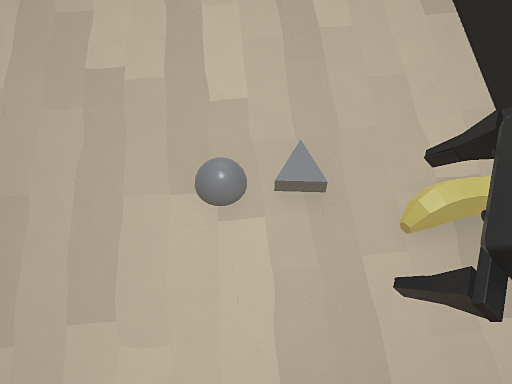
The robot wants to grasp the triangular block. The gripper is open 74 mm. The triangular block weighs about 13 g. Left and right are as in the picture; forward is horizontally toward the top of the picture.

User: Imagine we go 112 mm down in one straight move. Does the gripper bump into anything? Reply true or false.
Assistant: false
